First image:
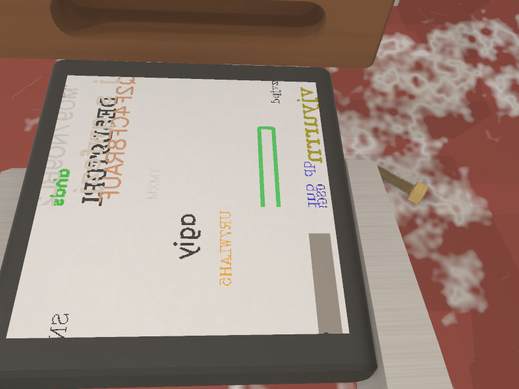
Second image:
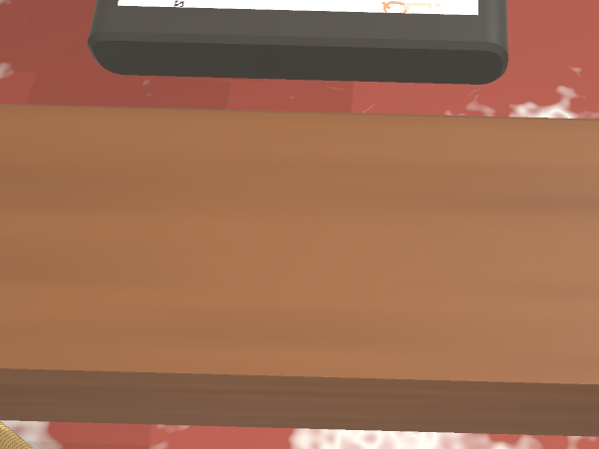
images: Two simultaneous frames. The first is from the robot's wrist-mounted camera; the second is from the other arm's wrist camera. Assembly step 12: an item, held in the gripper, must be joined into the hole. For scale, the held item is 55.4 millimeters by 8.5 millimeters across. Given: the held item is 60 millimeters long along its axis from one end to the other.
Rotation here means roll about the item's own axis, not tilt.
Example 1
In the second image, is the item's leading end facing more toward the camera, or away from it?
Toward
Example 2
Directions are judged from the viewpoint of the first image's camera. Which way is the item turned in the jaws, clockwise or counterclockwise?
Clockwise
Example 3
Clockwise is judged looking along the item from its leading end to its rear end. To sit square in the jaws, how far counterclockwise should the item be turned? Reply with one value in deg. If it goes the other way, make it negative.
-4
